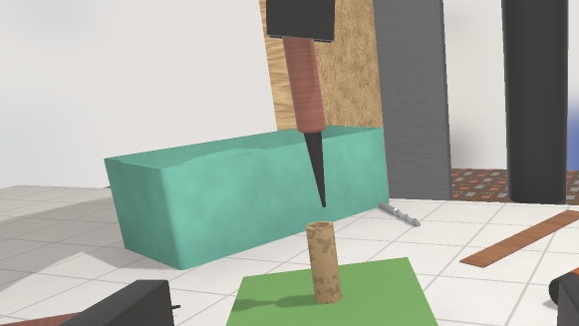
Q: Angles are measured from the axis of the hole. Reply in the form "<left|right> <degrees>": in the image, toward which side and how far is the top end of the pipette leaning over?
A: left 2
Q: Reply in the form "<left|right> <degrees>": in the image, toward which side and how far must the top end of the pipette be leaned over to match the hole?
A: right 2
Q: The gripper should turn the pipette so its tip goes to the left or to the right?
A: So the tip goes to the left.
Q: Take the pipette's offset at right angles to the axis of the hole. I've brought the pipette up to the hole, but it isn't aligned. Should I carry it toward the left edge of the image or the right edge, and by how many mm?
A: The left edge, 2.8 mm
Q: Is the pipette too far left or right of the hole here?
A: right
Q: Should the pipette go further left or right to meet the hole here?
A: left
